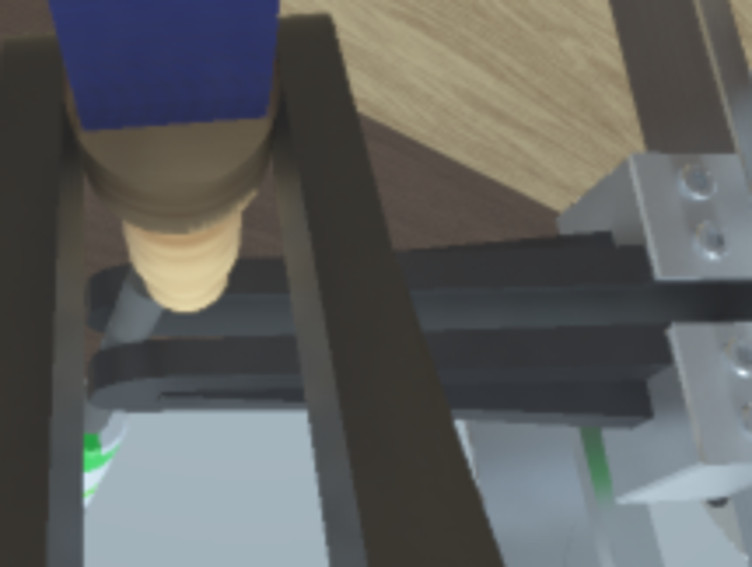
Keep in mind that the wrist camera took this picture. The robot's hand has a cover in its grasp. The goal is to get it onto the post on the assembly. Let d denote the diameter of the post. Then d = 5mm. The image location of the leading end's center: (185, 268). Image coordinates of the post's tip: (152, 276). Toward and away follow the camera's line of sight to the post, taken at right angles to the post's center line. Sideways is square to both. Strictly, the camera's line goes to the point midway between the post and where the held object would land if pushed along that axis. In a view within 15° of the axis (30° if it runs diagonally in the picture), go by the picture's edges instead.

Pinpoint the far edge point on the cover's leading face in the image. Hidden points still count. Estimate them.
(202, 229)
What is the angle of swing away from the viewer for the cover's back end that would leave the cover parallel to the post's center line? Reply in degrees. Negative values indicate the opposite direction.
10.2
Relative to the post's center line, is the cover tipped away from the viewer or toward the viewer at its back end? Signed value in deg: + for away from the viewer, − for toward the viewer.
-10.2
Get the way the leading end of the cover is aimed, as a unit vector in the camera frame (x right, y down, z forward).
[-0.03, 0.40, 0.92]
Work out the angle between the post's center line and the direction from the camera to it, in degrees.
20.4 deg
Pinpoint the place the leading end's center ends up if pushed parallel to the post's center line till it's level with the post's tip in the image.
(182, 275)
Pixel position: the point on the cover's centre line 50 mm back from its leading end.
(174, 118)
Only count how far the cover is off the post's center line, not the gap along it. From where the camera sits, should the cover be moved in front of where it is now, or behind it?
in front
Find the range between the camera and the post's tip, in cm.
15.4 cm
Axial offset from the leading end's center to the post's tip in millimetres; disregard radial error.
2 mm
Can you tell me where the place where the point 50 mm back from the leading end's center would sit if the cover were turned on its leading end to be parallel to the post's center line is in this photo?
(291, 50)
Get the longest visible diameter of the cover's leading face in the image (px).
86 px
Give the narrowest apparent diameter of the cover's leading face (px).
84 px
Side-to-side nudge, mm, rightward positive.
-3 mm
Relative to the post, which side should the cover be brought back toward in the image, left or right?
Left
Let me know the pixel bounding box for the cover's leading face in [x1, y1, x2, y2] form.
[142, 226, 228, 311]
